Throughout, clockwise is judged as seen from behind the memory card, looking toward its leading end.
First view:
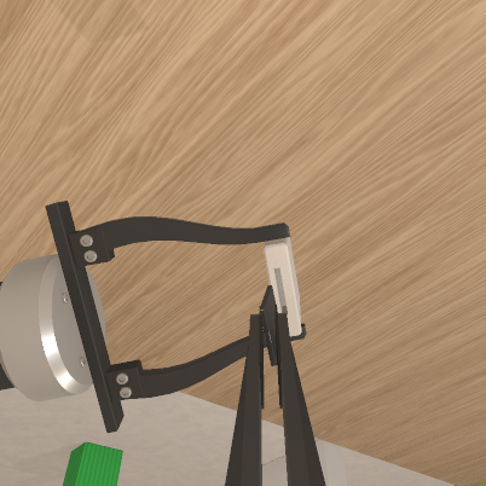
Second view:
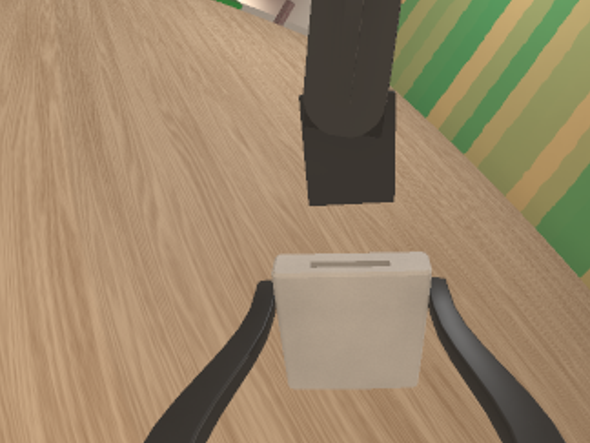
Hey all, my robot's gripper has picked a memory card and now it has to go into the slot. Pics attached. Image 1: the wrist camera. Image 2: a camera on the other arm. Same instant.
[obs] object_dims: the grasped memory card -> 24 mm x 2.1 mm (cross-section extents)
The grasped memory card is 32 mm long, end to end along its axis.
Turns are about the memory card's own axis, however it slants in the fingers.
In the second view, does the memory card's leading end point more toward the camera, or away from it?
Away
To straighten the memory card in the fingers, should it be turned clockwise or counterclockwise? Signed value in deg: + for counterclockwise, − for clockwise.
-10
